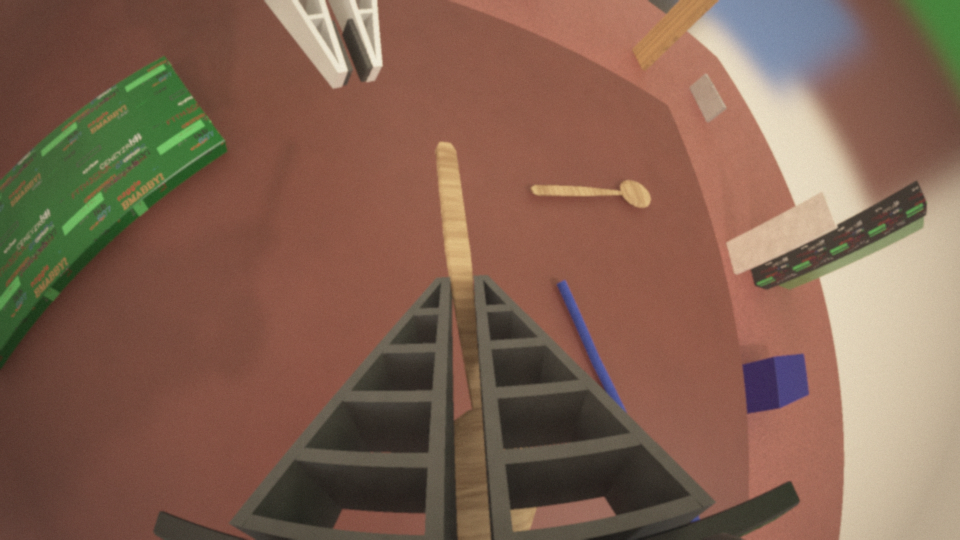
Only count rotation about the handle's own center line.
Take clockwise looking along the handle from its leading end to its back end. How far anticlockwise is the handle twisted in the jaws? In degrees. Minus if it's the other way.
18

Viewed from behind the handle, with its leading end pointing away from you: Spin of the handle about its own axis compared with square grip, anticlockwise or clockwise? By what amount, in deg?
Clockwise, 18°
